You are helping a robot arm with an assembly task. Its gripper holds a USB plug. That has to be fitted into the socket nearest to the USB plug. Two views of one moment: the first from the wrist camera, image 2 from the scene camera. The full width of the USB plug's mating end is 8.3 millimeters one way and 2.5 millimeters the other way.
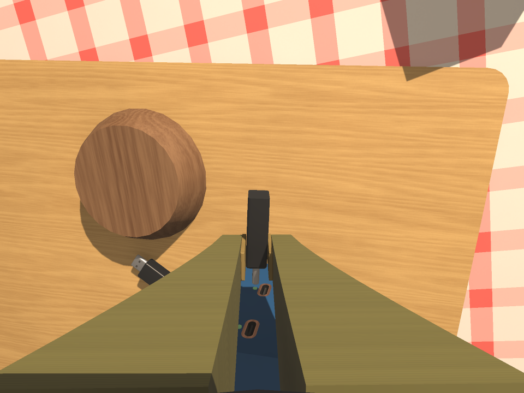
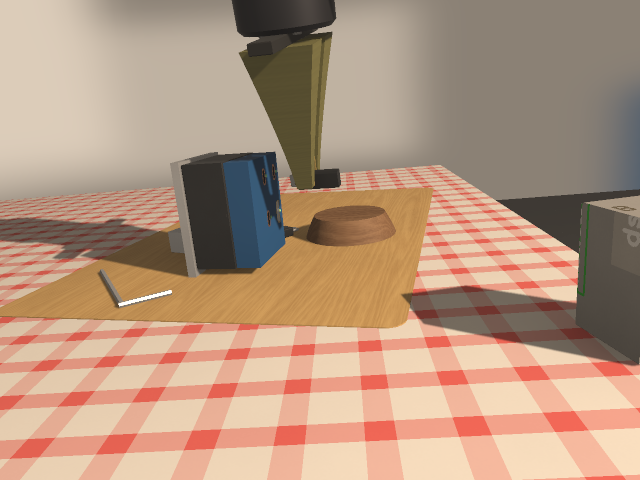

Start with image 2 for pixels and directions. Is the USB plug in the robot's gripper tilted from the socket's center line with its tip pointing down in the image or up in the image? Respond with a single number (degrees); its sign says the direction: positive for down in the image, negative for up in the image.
+0.6
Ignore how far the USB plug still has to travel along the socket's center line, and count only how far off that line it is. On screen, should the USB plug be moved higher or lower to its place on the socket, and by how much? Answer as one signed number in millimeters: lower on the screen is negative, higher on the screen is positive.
+3.7 mm
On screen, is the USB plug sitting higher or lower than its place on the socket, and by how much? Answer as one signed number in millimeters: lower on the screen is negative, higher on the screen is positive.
-3.7 mm
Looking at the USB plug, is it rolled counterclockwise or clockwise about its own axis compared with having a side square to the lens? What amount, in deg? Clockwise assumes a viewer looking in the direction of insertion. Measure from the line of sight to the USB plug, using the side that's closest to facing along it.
Hard to tell from this view: probably between 0.0° and 37.0° counterclockwise. I'd look again from closer, or from another side.
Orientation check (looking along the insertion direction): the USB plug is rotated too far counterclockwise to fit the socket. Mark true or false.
True
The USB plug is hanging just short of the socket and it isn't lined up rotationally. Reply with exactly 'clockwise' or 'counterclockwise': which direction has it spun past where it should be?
counterclockwise
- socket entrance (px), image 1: [250, 328]
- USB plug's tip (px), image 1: [255, 279]
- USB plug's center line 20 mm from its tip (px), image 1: [257, 228]
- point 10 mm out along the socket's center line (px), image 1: [250, 304]
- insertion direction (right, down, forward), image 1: [-0.01, 0.97, 0.26]
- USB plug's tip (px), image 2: [290, 180]
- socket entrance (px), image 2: [263, 176]
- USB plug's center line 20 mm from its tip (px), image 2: [320, 179]
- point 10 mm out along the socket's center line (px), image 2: [278, 176]
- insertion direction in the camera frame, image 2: [-0.97, 0.02, 0.24]
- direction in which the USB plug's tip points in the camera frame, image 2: [-0.96, 0.03, 0.27]
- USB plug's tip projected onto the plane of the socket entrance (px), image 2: [264, 182]
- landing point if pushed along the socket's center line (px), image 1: [255, 323]
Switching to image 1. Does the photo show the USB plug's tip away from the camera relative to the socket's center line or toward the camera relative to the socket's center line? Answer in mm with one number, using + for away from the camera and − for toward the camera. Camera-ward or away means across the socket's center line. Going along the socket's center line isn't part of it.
+3.3
